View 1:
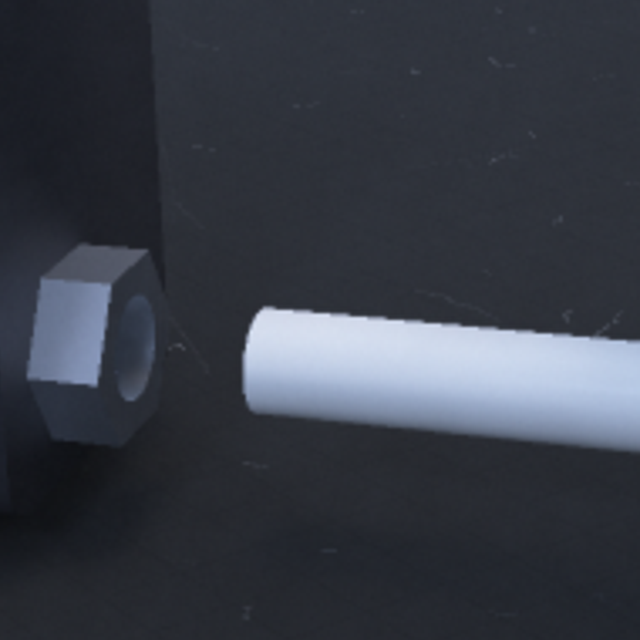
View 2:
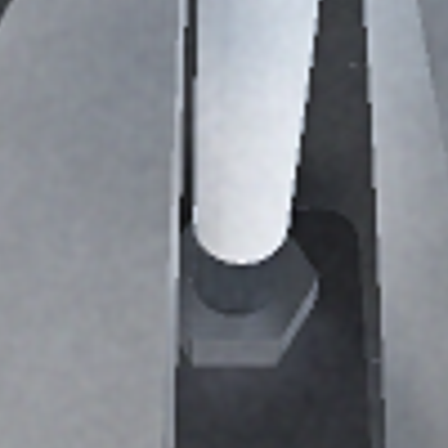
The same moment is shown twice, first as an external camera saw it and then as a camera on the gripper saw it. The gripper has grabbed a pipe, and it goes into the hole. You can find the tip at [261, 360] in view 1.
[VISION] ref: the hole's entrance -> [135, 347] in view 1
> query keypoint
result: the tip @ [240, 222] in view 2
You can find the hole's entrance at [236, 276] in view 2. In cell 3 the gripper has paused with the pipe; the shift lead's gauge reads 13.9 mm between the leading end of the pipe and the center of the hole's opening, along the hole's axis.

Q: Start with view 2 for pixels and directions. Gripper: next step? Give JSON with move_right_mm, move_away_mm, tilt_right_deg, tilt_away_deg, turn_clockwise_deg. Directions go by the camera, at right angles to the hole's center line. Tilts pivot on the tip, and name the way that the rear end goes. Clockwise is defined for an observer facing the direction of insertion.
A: {"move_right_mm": 0.0, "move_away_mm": -0.1, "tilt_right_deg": 0, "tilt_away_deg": 0, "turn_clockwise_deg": 0}
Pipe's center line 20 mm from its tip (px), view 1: [450, 379]
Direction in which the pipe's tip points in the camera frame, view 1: [-0.93, -0.08, 0.35]
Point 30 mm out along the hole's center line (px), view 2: [246, 148]
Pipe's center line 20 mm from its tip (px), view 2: [248, 127]
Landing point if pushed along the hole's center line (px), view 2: [236, 275]
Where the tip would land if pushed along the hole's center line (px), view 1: [135, 348]
